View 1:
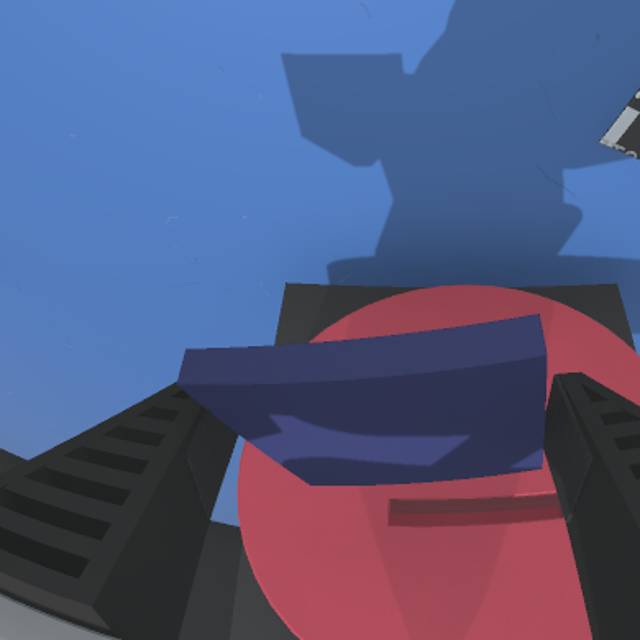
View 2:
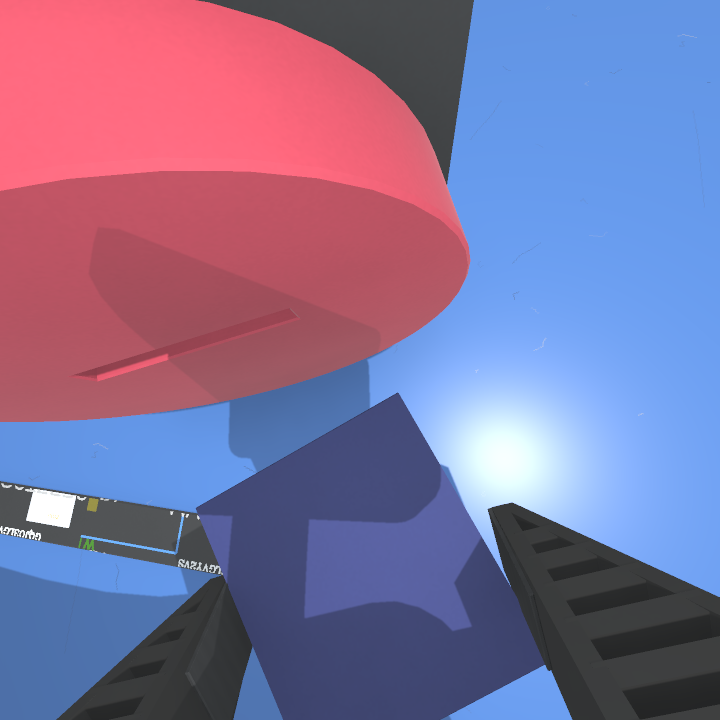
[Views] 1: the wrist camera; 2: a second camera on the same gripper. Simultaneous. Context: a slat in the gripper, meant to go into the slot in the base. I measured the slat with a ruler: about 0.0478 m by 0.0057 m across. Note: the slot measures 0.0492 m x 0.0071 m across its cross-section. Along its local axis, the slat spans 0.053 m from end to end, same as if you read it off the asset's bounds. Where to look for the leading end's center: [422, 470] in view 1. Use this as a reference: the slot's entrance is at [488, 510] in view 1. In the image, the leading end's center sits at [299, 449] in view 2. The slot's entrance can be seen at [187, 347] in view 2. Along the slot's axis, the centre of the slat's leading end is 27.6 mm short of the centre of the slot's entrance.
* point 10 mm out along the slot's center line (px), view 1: [495, 502]
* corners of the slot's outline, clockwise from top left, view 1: [389, 498], [580, 489], [583, 514], [388, 525]
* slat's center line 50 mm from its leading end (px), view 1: [351, 368]
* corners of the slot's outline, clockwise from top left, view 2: [71, 376], [288, 309], [298, 319], [97, 380]
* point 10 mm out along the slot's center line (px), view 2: [195, 391]
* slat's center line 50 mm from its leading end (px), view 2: [422, 698]
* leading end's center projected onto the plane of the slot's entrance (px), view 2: [271, 328]
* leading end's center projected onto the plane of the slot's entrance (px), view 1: [416, 497]
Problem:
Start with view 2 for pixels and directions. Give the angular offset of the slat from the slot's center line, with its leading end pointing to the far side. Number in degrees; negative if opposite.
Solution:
+5
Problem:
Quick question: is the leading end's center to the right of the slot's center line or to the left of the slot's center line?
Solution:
right
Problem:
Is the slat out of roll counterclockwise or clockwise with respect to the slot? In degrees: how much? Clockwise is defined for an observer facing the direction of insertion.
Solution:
counterclockwise, 1°
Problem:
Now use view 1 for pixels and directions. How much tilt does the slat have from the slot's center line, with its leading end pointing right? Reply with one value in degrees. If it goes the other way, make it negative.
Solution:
+14
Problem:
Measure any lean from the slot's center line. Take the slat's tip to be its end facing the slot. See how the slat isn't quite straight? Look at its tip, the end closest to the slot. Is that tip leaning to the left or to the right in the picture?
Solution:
Right
